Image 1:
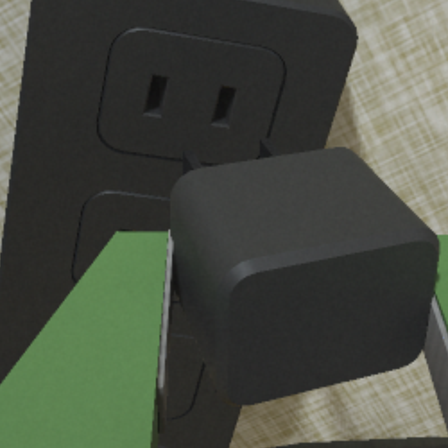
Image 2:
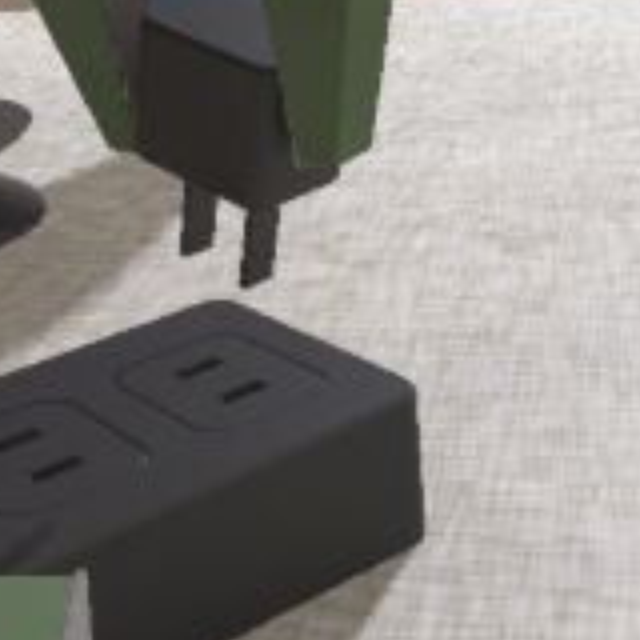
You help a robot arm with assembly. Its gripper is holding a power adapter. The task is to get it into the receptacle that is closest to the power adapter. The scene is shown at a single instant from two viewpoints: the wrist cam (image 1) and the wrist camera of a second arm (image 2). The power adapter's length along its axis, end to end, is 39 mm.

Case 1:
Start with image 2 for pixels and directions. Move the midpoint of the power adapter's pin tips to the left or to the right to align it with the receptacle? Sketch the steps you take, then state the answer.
Tip at (225, 268), receptacle at (220, 379)
Gap along the axis ≈ 20.5 mm
Pushed straight in, it lands at (239, 385)
Its miss has a component of 18.0 px to the right
Scale that way ≈ 6.19 px/mm
Offset = 18.0 / 6.19 = 2.9 mm
So: left

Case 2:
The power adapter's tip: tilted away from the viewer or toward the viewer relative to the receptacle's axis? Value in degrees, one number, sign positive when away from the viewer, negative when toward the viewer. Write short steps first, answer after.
If it were straight, the power adapter would be seen about 69° from end-on
It's seen about 62° from end-on
Its back end leans 69 - 62 = 7° toward the viewer, so its tip points away from the viewer
So: 7

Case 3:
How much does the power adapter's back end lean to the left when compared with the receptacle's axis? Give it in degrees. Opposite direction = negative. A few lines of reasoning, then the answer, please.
Tip at (225, 268)
30 mm back along its center line: (242, 88)
If it were straight, that would be at (204, 81)
The difference has a component of 36.5 px to the right
At about 6.78 px/mm, that's 36.5 / 6.78 = 5.4 mm
Its back end leans asin(5.4 / 30) = 10° that way, so its tip points to the left
So: -10

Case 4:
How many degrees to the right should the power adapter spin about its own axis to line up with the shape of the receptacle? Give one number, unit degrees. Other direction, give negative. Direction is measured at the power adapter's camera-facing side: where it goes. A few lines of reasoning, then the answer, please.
Across its tip, its midline runs from (193, 250) to (259, 285)
Matched to the receptacle, that would run from (199, 248) to (252, 288)
So it's rolled about 12° to the right
So: -12

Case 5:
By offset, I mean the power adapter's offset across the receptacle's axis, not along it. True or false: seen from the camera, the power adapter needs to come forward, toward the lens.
False

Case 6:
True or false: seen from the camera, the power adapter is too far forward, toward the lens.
True
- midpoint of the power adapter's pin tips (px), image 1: (225, 160)
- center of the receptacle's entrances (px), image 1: (190, 101)
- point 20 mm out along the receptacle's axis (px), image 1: (198, 159)
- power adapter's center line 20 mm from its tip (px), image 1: (271, 230)
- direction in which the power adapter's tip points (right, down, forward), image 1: [-0.30, -0.39, 0.87]
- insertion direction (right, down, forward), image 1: [-0.08, -0.44, 0.89]
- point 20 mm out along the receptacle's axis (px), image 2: (206, 265)
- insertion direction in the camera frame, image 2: [0.09, 0.92, 0.38]
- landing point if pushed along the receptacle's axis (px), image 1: (214, 101)
